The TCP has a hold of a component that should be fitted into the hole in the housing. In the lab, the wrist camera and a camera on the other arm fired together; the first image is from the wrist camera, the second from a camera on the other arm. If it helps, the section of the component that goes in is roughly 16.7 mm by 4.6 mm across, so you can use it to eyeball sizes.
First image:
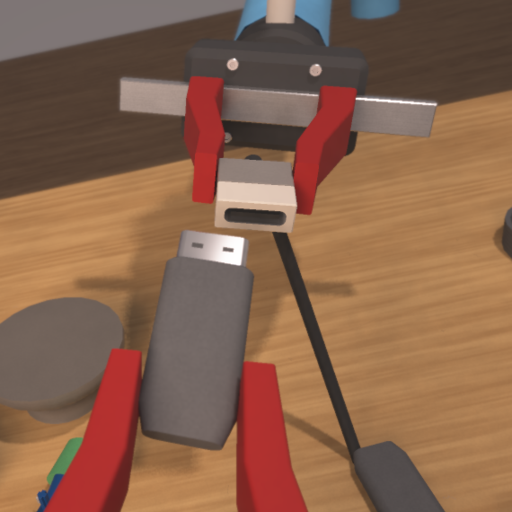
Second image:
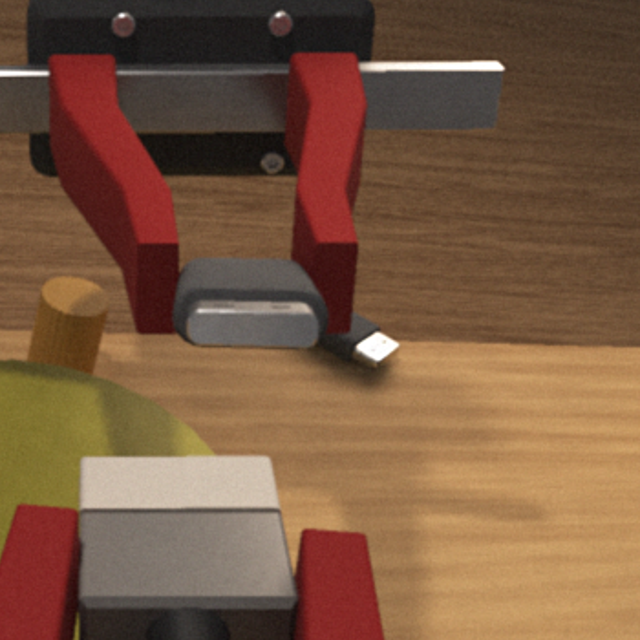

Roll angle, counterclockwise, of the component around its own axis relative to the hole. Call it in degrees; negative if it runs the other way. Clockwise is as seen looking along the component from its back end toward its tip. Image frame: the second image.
0
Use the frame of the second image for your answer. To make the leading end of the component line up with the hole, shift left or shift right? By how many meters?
Left, 0.0122 m
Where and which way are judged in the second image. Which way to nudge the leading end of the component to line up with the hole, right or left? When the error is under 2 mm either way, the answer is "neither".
Left
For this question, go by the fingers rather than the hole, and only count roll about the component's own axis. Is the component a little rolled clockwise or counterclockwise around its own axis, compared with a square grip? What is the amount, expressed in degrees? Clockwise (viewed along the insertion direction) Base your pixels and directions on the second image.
Counterclockwise, 1°
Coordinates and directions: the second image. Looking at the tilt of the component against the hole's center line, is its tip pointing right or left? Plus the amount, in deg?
Left, 1°
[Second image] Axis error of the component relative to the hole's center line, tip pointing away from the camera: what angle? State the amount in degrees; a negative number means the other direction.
-22
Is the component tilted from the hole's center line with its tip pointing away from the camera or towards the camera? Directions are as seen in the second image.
Towards
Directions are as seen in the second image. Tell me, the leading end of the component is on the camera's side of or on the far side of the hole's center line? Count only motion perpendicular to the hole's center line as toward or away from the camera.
Camera's side
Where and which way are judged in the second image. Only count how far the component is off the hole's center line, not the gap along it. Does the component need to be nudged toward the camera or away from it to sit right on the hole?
Away from it
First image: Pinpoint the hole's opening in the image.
[255, 216]
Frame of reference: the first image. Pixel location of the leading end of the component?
[214, 238]
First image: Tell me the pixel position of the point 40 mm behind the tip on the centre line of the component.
[188, 397]
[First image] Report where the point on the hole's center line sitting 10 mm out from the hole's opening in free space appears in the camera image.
[255, 238]
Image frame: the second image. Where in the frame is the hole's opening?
[174, 488]
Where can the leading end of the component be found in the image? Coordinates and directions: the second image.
[252, 329]
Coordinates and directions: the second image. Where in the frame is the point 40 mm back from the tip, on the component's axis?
[243, 286]
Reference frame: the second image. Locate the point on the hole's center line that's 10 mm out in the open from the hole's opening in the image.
[169, 437]
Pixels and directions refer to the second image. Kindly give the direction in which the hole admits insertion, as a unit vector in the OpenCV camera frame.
[-0.01, 0.48, -0.88]
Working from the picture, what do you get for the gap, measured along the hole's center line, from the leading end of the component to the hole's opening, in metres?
0.0223 m
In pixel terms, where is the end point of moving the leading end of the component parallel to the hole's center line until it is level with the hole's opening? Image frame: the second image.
[274, 431]
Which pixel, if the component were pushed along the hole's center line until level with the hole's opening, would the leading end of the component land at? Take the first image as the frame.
[217, 189]
